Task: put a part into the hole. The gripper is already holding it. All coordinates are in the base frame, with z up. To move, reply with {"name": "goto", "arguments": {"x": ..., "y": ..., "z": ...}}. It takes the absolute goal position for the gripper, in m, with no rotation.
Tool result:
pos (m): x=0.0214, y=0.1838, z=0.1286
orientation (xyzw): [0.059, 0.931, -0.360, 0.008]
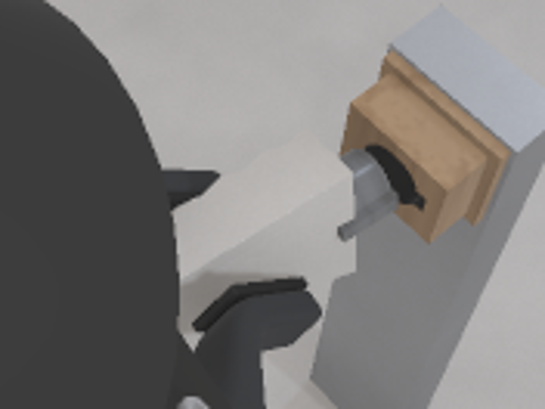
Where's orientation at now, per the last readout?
[0.059, 0.931, -0.360, 0.008]
